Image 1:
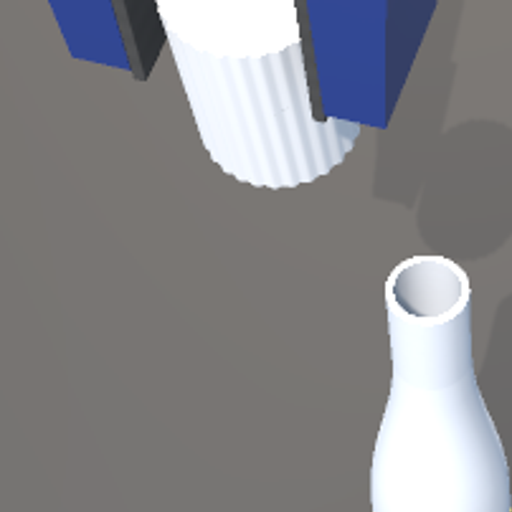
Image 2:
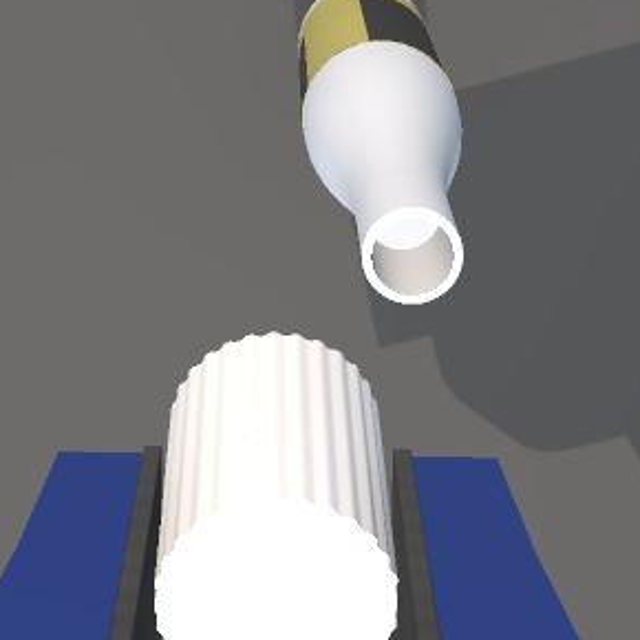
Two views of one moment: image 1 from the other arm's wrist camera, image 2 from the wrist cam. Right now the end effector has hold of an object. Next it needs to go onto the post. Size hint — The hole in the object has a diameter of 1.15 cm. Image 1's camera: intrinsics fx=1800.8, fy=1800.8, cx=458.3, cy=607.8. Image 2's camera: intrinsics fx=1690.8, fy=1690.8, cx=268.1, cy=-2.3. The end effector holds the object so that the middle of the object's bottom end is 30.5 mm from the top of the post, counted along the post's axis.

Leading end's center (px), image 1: (281, 116)
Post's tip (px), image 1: (427, 289)
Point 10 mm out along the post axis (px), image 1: (424, 237)
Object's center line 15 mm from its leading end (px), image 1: (258, 27)
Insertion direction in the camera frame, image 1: [0.02, 0.42, 0.91]
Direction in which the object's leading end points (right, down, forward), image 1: [0.05, 0.31, 0.95]
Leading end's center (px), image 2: (274, 425)
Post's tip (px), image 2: (412, 256)
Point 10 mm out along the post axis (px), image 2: (421, 292)
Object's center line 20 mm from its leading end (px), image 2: (276, 582)
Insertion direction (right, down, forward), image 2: [0.00, -0.19, 0.98]
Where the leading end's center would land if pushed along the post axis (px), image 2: (275, 291)
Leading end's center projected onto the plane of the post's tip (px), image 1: (309, 287)
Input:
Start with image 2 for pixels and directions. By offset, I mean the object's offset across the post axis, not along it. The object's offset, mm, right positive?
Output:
-14.0 mm
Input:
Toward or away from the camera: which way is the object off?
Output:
Away from the camera
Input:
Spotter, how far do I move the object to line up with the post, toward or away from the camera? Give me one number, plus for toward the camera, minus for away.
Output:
+2.1 mm
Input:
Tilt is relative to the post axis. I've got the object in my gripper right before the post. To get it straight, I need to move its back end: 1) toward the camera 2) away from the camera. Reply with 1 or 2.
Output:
1
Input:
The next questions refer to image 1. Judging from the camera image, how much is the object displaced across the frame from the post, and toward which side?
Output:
14.0 mm toward the left
